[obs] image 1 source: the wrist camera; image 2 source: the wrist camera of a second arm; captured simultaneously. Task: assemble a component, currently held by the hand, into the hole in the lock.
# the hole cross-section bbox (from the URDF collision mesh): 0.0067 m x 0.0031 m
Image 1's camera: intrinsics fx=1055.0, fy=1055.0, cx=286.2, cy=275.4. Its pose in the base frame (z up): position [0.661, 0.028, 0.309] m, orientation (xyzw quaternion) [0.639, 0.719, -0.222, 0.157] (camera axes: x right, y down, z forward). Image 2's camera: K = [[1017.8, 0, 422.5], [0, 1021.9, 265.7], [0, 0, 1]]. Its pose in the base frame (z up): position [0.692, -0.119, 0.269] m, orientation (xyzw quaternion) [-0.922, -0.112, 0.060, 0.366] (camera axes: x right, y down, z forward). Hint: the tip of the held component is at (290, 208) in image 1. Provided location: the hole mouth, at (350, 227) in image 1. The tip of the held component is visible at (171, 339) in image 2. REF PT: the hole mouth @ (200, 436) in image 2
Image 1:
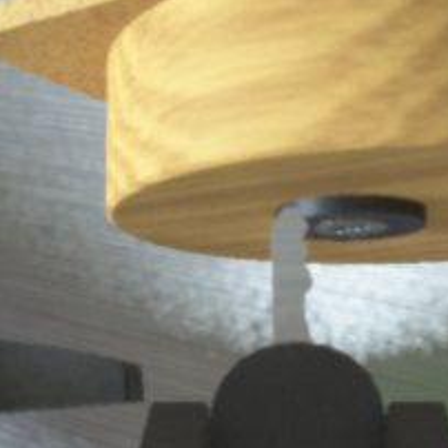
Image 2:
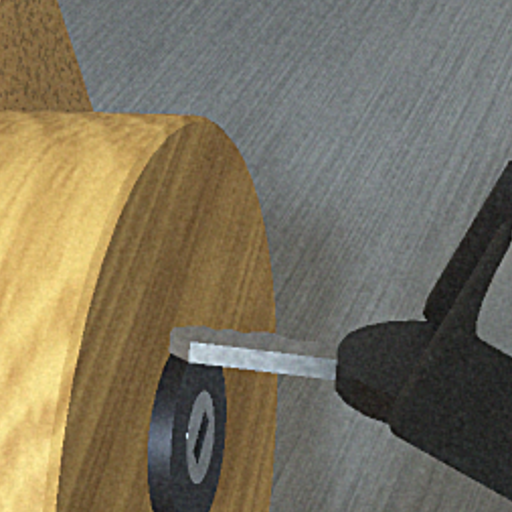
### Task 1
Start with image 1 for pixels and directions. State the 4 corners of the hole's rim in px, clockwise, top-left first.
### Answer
(328, 228), (364, 223), (373, 226), (337, 231)
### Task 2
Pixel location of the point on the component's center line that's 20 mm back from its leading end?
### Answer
(294, 343)
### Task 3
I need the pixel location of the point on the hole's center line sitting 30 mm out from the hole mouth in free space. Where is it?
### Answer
(354, 411)
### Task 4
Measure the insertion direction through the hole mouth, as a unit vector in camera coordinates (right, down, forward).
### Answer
[-0.01, -0.99, 0.15]
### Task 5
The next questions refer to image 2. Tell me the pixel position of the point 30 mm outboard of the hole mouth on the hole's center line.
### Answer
(426, 448)
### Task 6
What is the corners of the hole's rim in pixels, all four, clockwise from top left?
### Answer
(204, 409), (208, 422), (197, 465), (192, 451)
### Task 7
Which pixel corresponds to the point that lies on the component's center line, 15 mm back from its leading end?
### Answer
(297, 355)
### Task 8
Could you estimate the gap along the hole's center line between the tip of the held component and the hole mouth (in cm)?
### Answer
0.03
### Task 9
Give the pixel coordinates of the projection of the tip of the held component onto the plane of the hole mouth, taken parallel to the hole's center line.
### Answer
(169, 339)
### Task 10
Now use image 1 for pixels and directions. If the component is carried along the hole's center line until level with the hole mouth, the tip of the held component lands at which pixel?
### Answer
(290, 206)
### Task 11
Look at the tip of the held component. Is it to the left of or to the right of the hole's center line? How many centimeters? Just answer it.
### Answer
0.94 cm left
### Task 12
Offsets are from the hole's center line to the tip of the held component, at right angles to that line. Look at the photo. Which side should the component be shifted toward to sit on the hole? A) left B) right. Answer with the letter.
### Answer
B
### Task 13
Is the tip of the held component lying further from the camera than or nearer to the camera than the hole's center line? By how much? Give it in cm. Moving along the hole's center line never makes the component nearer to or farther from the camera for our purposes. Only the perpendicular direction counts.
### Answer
1.76 cm nearer
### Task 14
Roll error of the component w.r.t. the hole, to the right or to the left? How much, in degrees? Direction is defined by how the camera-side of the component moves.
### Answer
31° right
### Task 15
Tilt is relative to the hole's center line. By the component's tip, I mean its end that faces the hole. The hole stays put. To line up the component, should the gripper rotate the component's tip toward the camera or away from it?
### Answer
Rotate the tip 5° away from the camera.
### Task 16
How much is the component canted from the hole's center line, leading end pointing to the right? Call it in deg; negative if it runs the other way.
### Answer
-1
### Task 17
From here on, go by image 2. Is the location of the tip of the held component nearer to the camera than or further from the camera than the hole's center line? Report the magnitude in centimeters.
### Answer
1.61 cm nearer
